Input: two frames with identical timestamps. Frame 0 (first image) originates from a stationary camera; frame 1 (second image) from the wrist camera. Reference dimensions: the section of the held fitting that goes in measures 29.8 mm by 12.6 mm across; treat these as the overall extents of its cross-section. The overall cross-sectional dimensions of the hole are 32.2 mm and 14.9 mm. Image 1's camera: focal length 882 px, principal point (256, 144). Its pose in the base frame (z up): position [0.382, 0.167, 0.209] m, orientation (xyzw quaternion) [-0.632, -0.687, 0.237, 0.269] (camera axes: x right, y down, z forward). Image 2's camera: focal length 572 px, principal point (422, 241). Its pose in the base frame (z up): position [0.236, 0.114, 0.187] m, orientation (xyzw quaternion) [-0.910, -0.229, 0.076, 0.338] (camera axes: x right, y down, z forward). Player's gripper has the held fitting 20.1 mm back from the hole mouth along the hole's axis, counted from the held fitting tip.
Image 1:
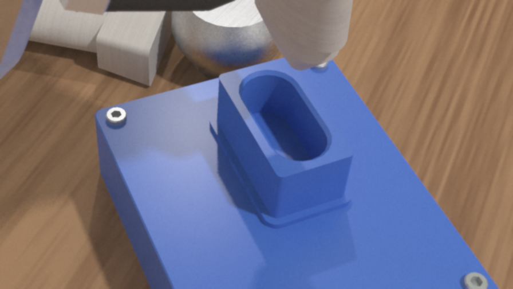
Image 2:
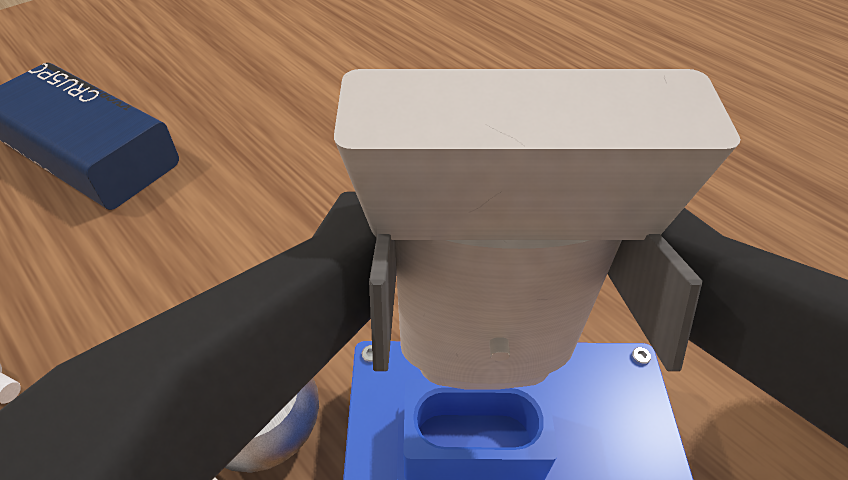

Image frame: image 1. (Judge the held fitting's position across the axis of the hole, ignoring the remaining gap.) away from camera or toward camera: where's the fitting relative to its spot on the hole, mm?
away from camera, 1.4 mm
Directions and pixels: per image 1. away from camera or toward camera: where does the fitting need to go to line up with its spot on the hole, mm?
toward camera, 1.4 mm
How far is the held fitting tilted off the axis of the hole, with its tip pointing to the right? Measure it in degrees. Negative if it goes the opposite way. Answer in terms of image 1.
2.0
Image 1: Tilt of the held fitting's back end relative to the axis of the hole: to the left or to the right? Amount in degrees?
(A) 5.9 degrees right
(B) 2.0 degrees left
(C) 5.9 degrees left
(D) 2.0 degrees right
B
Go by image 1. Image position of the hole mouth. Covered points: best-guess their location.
(284, 113)
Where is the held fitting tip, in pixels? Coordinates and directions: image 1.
(293, 52)
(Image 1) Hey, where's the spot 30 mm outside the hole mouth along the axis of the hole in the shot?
(296, 25)
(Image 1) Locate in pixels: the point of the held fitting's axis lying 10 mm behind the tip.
(296, 21)
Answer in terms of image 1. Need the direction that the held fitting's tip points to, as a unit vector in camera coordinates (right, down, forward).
[-0.04, 0.67, 0.74]
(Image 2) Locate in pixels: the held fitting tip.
(481, 378)
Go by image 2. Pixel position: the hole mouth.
(478, 417)
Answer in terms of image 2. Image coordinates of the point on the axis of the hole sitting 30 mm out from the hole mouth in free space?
(490, 361)
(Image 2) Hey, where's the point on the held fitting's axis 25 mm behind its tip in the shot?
(491, 324)
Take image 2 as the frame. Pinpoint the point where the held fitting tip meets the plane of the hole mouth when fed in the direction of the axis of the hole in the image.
(474, 414)
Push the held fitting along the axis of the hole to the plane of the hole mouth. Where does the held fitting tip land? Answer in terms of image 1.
(285, 109)
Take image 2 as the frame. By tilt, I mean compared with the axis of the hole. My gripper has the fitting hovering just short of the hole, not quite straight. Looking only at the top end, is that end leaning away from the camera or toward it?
Toward the camera.
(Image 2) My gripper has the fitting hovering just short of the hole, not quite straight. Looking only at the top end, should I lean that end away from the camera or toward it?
Away from the camera.
